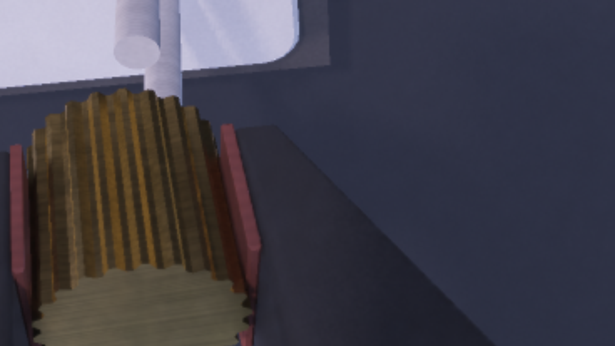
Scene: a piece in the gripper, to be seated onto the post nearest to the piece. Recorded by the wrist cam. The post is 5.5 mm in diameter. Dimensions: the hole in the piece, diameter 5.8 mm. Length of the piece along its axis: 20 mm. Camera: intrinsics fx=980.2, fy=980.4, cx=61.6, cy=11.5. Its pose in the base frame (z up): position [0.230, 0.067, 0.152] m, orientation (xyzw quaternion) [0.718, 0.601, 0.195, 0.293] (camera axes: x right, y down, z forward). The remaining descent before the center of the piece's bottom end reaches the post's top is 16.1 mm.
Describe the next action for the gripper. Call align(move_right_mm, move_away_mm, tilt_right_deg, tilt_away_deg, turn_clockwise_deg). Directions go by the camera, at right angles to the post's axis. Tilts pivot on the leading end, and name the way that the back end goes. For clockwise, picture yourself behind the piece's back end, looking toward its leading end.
align(1.4, 0.8, -7, -2, 0)

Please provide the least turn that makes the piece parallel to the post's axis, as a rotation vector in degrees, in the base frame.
[7, -3, 0]

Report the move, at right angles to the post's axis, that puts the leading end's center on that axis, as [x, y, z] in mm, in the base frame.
[1.0, 1.3, 0.0]

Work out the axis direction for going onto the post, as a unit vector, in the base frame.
[0.00, 0.00, -1.00]

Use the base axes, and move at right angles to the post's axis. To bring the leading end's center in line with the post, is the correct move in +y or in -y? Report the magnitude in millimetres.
+y, 1 mm
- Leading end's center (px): [121, 152]
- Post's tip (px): [136, 52]
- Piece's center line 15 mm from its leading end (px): [136, 278]
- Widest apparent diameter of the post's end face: 46 px
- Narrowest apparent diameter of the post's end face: 34 px
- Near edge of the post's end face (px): [137, 35]
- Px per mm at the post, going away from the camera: 6.2
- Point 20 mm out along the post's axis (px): [133, 187]
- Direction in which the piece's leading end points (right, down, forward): [-0.05, -0.68, 0.74]
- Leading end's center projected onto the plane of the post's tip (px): [124, 47]
